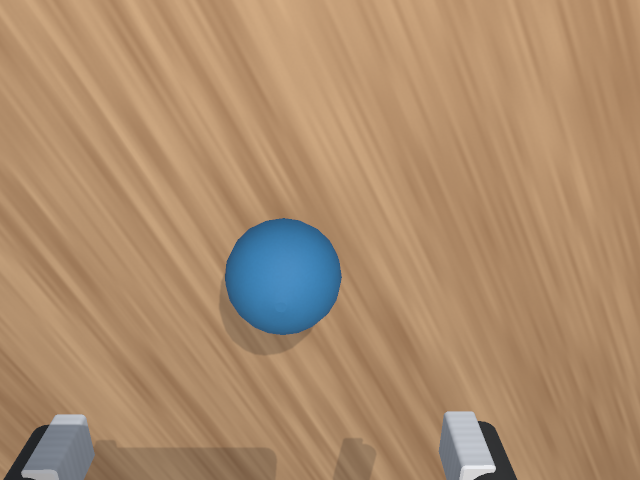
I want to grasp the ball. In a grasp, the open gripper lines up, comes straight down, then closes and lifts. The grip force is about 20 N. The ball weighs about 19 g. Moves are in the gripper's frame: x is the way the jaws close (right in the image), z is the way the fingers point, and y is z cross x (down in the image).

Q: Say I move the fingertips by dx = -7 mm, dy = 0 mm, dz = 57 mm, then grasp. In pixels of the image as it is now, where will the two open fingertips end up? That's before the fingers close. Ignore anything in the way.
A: (132, 307) and (381, 306)

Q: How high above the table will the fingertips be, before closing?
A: 25 mm

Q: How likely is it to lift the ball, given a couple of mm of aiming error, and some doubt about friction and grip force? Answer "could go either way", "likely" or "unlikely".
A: could go either way

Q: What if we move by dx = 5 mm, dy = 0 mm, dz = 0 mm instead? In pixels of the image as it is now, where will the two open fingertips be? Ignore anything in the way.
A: (112, 434) and (461, 431)

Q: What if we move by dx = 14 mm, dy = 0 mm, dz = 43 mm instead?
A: (186, 330) and (453, 329)

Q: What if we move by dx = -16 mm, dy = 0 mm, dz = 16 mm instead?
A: (52, 389) and (367, 387)

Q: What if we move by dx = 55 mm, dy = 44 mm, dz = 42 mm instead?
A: (317, 436) and (555, 434)
